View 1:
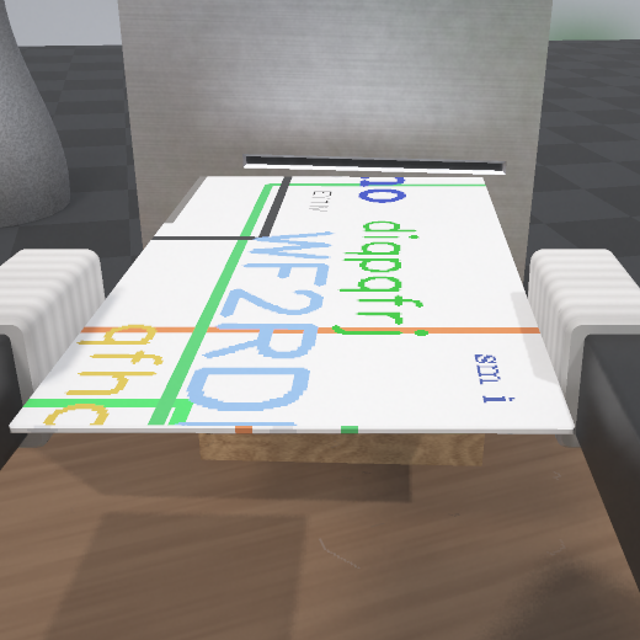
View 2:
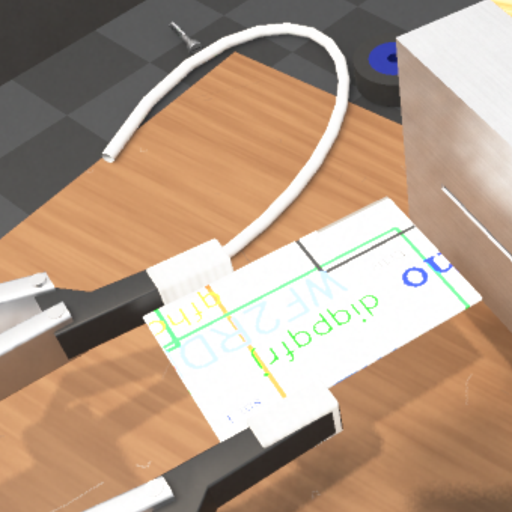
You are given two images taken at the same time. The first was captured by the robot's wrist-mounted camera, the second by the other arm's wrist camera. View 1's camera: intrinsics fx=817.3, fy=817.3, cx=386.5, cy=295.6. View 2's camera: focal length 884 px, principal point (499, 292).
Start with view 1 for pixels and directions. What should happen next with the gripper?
Shift the gripped plastic card 6.4 mm right and 1.4 mm farther from the camera. Then push it straight in.

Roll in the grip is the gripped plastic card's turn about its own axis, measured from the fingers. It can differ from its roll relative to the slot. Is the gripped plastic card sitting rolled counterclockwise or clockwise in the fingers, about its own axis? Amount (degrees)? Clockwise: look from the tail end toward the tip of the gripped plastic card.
0.0°
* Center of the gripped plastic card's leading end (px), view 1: (341, 178)
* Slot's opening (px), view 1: (374, 164)
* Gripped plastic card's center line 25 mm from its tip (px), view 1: (332, 221)
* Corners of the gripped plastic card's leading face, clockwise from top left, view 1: (207, 176), (475, 176), (474, 181), (207, 181)
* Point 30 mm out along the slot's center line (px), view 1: (372, 208)
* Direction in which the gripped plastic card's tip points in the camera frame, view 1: [0.00, -0.41, 0.91]
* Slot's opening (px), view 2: (490, 235)
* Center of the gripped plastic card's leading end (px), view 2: (432, 245)
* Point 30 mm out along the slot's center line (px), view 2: (413, 277)
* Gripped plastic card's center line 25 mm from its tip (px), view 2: (366, 280)
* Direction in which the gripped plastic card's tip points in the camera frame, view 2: [0.80, -0.46, 0.38]
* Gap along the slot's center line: 18.6 mm
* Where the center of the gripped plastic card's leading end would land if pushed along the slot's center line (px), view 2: (479, 220)
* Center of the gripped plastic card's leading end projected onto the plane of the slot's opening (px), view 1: (345, 154)
